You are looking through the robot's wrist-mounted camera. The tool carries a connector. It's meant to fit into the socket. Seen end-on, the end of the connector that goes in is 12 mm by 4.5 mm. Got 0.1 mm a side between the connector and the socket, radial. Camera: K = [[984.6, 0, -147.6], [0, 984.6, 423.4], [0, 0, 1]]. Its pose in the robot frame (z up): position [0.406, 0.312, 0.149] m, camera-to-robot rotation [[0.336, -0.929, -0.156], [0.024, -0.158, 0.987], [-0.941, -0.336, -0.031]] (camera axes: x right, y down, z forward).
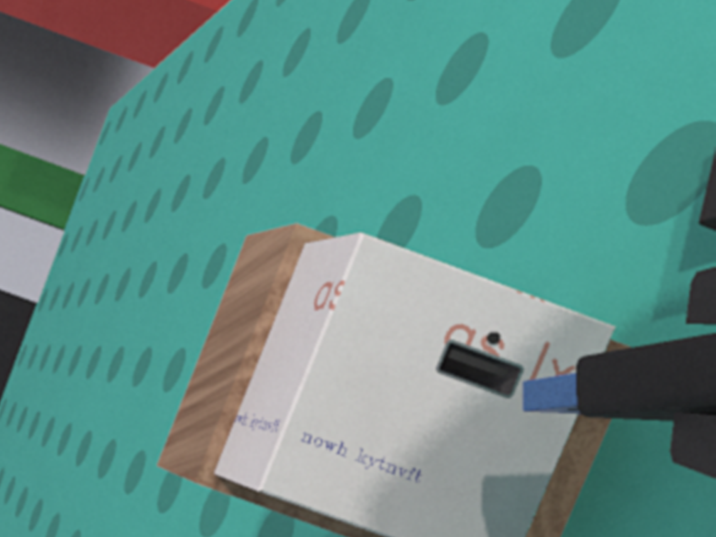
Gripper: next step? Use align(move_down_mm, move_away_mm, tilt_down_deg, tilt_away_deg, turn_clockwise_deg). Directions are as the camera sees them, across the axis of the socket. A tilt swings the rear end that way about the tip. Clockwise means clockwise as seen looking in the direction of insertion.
align(-3.4, -4.7, 10, -3, 17)
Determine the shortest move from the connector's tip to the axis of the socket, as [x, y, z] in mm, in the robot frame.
[2.0, 0.1, 5.4]
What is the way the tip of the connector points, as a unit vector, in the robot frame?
[-0.25, 0.97, 0.01]
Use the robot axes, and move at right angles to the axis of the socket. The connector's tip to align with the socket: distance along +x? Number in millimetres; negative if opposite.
2.0
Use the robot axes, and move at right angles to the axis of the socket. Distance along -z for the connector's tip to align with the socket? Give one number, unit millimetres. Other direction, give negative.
-5.4
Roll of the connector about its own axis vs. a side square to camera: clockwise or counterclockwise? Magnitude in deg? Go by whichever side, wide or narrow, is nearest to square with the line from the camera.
clockwise, 9°
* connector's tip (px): (560, 398)
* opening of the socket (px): (479, 369)
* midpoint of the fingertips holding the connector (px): (699, 368)
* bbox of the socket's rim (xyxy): [437, 341, 521, 396]
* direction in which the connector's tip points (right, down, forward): [-0.07, 0.07, 0.99]
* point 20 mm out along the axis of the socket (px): (572, 374)
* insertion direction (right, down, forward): [0.00, -0.09, 1.00]
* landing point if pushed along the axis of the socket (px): (506, 393)
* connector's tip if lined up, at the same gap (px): (531, 372)
